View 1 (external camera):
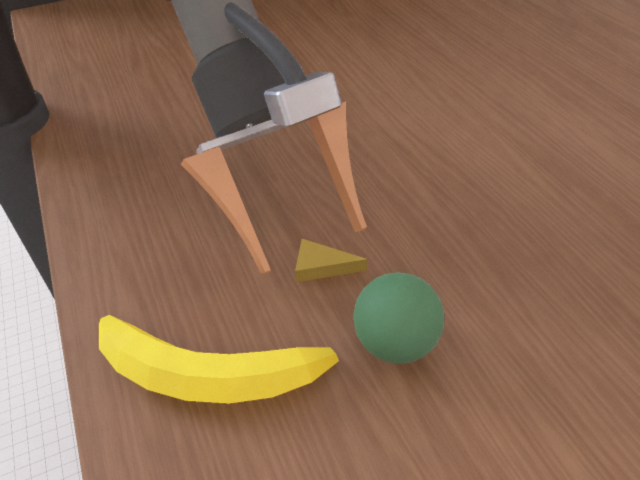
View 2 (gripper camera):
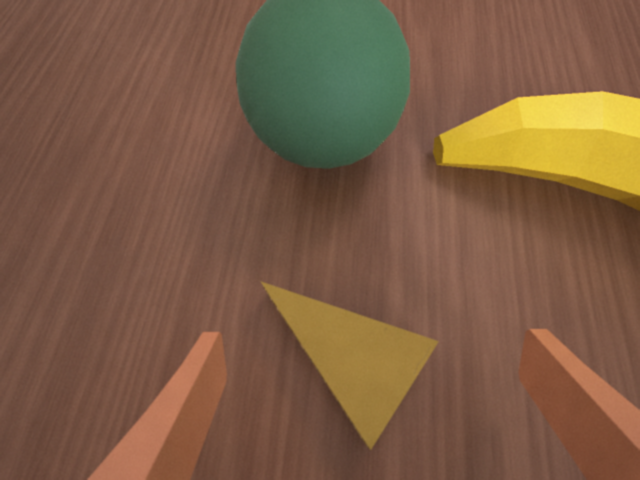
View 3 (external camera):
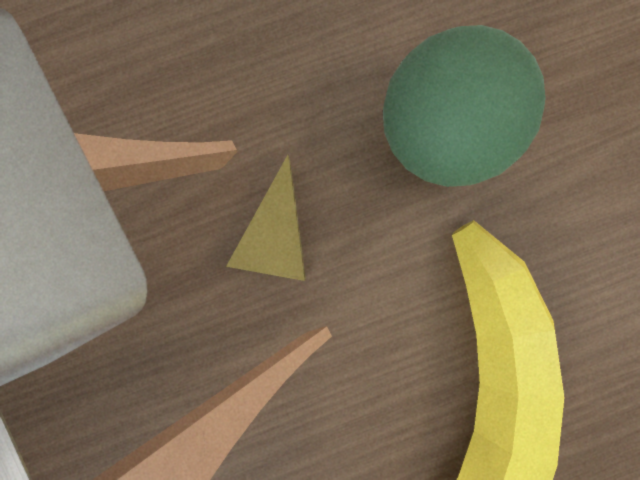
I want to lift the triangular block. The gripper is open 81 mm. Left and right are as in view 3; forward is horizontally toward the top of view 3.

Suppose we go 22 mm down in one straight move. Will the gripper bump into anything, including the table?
Yes.
